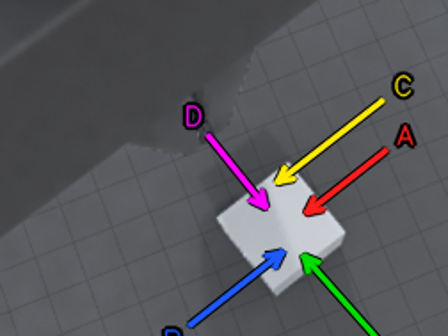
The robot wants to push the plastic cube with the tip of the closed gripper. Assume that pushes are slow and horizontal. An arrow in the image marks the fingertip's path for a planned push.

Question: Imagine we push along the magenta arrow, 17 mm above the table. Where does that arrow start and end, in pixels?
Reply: From (208, 135) to (265, 206)

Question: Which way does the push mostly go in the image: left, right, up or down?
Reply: down

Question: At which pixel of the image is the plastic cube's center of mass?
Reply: (281, 231)

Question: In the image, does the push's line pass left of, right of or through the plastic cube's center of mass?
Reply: Through it

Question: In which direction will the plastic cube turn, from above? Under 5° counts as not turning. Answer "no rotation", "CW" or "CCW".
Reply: no rotation
